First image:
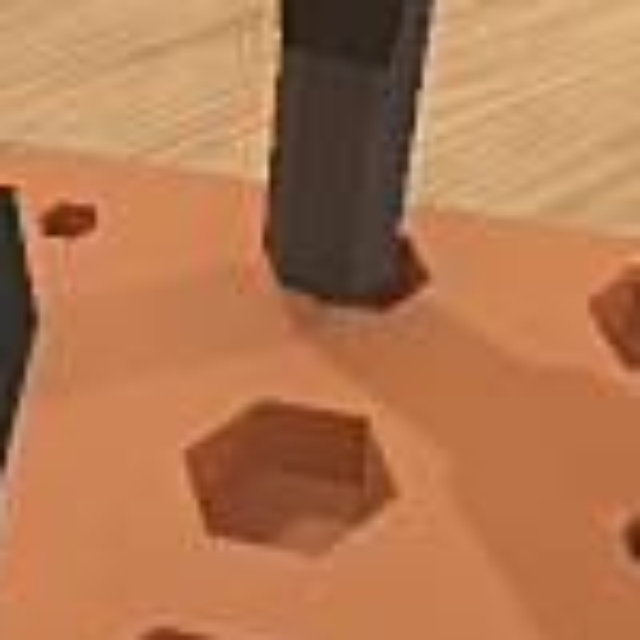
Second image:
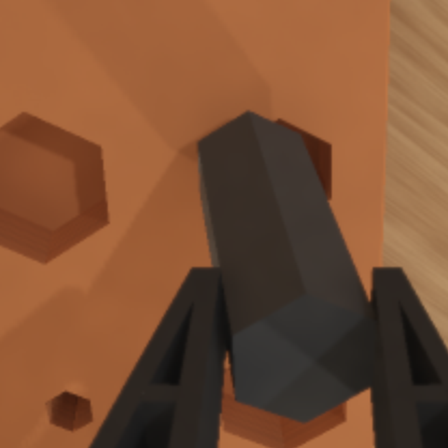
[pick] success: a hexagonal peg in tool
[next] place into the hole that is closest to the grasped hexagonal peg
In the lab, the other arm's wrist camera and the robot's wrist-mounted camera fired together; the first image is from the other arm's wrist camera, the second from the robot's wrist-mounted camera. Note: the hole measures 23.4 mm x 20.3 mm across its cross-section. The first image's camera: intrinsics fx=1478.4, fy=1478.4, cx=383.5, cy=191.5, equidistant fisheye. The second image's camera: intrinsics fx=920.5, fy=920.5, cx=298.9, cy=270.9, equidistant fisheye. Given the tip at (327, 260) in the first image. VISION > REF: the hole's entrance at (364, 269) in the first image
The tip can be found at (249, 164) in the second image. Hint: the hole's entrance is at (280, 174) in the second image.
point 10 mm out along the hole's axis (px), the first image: (365, 222)
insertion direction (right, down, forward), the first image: [-0.03, 0.81, 0.59]
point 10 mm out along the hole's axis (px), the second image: (285, 195)
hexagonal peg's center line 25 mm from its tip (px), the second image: (268, 231)
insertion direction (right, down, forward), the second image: [-0.12, -0.48, 0.87]
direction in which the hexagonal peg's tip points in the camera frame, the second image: [-0.17, -0.54, 0.83]
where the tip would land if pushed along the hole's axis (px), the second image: (247, 153)
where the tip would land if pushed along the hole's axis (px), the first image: (327, 287)
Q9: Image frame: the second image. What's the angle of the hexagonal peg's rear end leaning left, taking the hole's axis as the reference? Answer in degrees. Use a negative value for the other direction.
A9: -2.0
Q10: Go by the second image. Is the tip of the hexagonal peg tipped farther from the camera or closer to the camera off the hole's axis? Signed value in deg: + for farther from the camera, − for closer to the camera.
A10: -4.9
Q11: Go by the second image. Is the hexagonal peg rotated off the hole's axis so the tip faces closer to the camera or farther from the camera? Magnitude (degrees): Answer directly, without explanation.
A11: 4.9° closer
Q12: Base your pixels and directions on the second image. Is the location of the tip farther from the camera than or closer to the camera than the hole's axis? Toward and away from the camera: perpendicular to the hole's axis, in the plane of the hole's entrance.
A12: closer
